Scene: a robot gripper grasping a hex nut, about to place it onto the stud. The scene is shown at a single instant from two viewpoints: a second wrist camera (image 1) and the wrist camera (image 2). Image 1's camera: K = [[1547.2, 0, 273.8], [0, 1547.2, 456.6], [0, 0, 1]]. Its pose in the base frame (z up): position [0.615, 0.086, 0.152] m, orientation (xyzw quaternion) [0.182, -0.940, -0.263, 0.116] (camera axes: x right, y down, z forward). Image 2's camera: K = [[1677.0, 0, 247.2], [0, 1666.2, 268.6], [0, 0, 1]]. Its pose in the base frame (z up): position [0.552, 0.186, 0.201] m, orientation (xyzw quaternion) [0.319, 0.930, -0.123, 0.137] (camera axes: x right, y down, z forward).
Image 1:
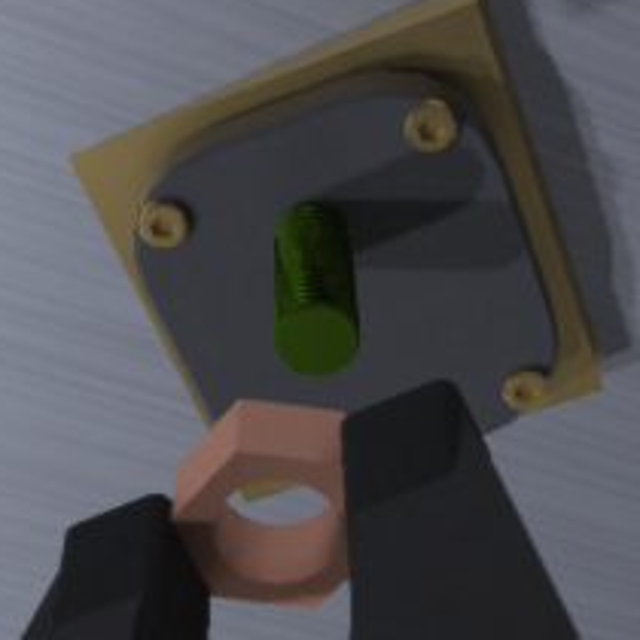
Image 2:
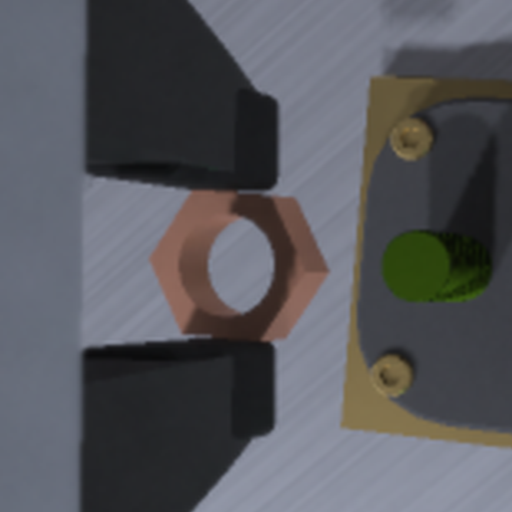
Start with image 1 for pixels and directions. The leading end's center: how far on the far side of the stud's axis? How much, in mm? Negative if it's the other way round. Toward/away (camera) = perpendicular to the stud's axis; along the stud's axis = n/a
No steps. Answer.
-6.7
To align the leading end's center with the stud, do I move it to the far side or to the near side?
Far side
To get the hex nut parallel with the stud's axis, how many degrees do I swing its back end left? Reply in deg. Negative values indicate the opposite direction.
-1
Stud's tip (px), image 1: [317, 342]
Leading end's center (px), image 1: [278, 475]
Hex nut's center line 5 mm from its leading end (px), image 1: [277, 517]
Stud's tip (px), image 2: [415, 265]
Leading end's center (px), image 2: [254, 265]
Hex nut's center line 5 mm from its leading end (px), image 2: [233, 265]
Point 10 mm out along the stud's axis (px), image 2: [390, 264]
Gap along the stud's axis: 29.4 mm
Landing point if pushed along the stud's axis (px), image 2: [347, 268]
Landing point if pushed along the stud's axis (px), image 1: [278, 278]
